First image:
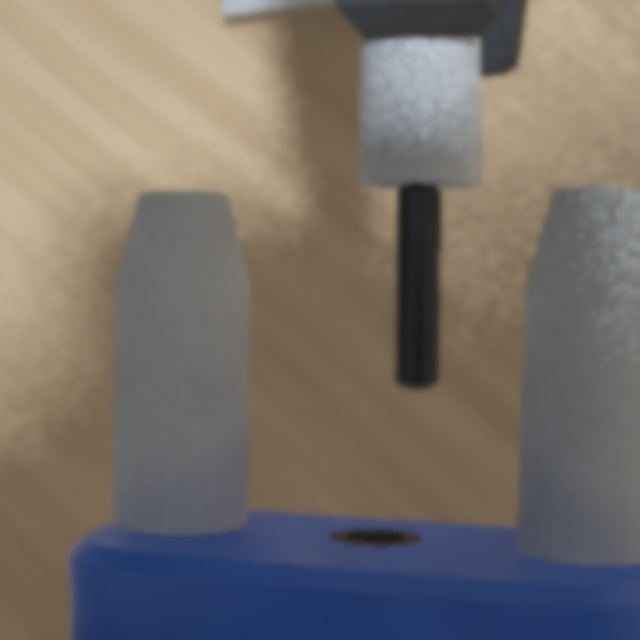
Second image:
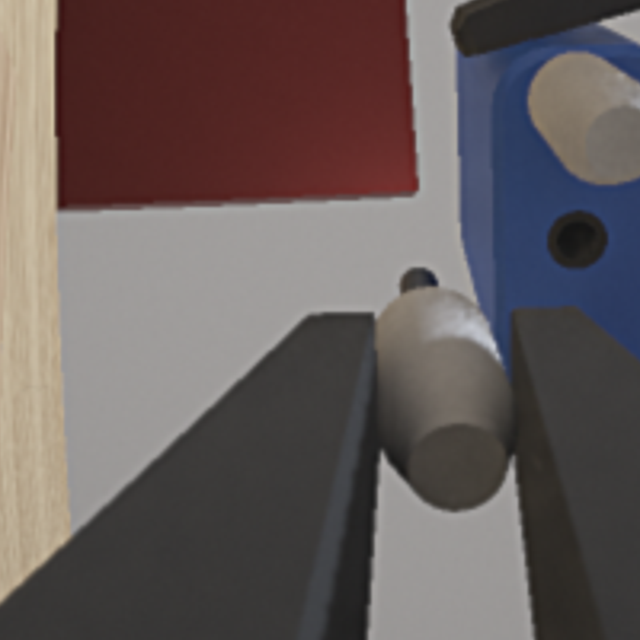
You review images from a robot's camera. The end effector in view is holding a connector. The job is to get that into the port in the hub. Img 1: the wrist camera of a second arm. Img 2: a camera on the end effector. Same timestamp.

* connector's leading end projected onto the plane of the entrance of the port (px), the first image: [413, 501]
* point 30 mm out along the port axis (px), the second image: [631, 329]
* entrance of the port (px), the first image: [375, 537]
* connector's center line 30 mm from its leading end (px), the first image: [420, 52]
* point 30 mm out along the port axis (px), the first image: [384, 132]
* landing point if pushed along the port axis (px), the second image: [415, 256]
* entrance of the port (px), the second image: [577, 240]
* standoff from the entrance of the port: 10.1 mm
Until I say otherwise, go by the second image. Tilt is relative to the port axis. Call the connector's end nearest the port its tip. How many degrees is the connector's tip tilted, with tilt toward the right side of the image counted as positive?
-2°
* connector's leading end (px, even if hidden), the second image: [418, 283]
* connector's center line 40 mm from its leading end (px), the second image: [453, 447]
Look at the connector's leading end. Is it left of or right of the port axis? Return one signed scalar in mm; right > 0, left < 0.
-17.5
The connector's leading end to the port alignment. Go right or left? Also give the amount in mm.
right, 17.5 mm
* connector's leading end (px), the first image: [416, 388]
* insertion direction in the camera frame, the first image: [-0.02, 1.00, 0.09]
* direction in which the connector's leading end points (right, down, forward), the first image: [-0.01, 0.99, 0.12]
